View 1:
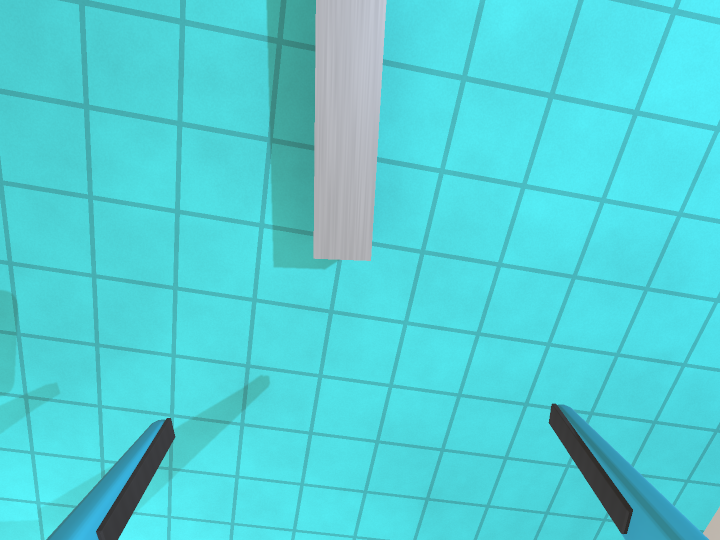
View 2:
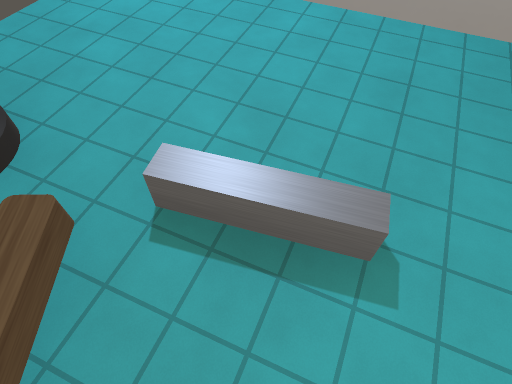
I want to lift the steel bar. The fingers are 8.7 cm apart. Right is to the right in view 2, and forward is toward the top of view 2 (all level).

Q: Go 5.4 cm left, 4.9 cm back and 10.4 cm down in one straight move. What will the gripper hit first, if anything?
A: The steel bar
